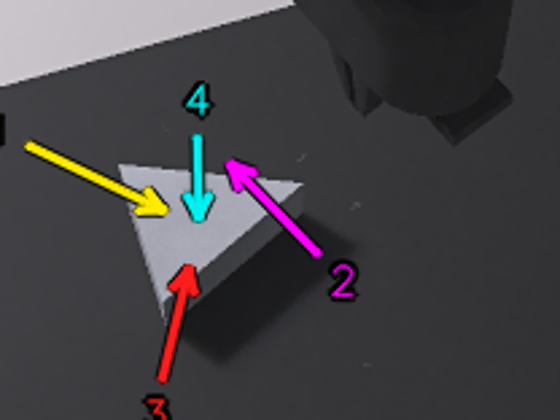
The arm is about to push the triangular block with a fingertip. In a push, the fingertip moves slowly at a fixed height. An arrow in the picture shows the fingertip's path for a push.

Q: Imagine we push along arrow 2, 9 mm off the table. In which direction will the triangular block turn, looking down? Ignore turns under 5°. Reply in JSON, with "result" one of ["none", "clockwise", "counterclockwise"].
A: {"result": "counterclockwise"}
